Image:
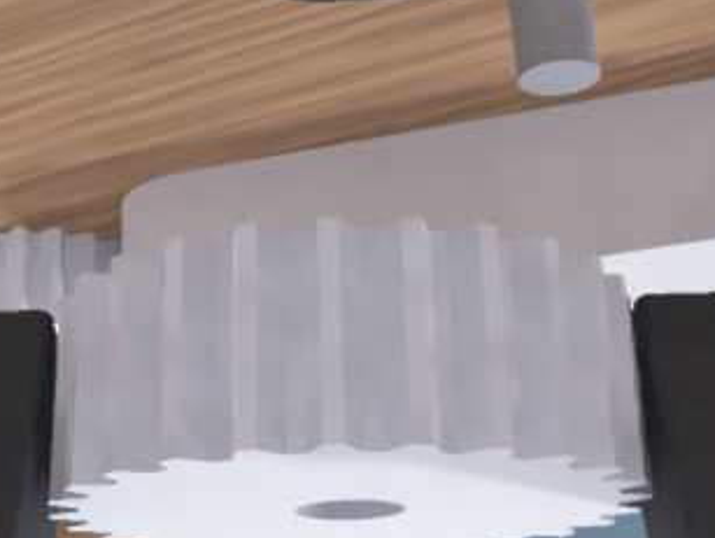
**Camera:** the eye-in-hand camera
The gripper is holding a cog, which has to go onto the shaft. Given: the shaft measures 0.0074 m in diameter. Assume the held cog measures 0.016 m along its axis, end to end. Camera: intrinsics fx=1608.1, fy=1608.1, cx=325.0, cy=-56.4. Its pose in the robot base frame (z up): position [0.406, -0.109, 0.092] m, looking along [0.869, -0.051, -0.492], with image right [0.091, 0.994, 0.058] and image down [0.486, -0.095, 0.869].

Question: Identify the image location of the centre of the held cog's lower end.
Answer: (344, 313)
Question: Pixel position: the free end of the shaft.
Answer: (559, 78)
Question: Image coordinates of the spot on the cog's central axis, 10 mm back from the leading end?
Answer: (347, 435)
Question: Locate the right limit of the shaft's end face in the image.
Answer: (601, 74)
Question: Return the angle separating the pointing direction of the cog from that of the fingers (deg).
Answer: 26 degrees
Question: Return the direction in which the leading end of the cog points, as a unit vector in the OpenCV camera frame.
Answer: [-0.02, -0.87, 0.49]
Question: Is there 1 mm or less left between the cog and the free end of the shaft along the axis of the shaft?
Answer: no
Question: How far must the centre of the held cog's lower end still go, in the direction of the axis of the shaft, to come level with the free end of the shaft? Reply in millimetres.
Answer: 19.6 mm
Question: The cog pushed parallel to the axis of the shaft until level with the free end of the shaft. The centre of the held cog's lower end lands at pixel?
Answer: (330, 99)
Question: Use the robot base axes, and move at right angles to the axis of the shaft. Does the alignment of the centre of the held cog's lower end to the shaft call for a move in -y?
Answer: no
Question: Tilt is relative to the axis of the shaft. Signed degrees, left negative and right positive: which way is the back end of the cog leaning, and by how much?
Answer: -2°
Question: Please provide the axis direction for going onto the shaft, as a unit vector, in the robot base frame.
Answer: [0.00, 0.00, -1.00]
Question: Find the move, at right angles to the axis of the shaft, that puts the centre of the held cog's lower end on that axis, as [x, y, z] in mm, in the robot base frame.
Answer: [-0.2, 20.6, 0.0]
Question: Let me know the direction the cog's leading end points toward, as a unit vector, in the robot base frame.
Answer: [0.00, 0.04, -1.00]
